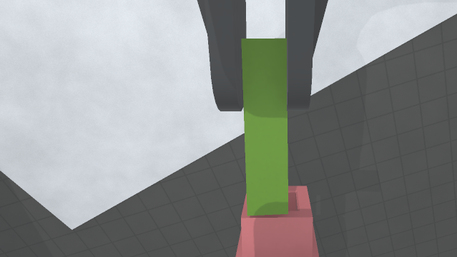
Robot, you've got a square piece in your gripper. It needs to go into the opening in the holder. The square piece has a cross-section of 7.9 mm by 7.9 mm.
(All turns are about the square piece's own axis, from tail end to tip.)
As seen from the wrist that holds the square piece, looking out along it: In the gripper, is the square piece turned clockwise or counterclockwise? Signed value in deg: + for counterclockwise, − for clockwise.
3
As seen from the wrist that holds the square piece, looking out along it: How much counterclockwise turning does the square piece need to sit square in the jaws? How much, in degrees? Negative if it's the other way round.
-3
